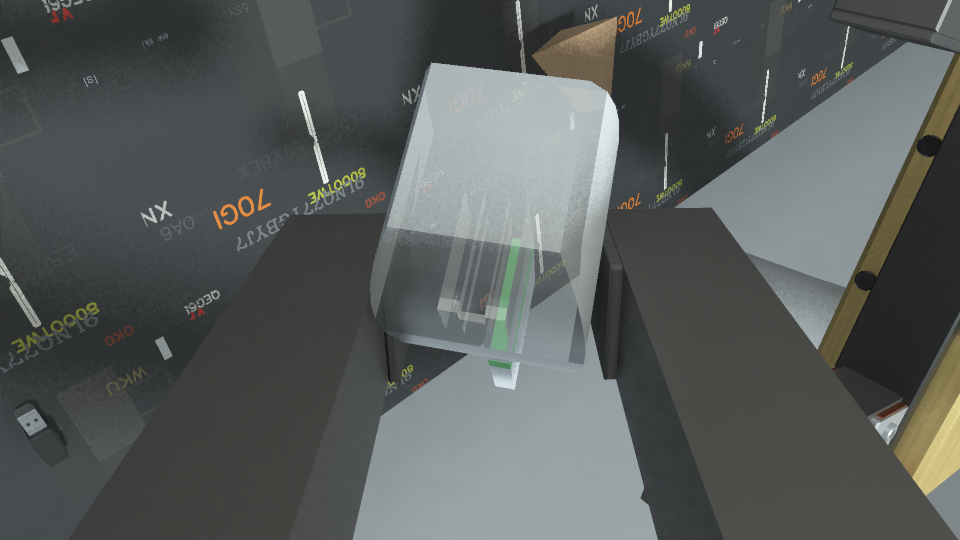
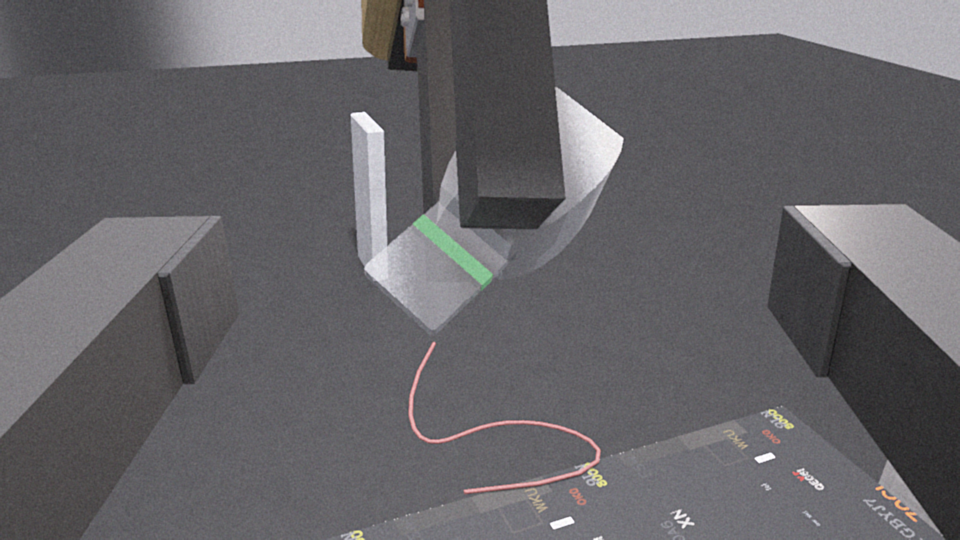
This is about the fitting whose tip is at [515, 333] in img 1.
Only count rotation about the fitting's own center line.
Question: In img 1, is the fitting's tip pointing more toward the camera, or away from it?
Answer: Away
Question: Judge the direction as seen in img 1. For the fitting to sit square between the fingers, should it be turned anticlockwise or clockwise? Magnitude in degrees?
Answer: Anticlockwise, 12 degrees
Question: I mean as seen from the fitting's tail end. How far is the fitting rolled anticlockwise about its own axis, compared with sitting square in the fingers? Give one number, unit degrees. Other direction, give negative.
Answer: -12
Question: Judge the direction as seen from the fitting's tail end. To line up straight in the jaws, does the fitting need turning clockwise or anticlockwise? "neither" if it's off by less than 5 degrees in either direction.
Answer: Anticlockwise
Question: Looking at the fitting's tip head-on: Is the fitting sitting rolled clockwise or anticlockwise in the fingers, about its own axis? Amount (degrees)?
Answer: Anticlockwise, 12 degrees
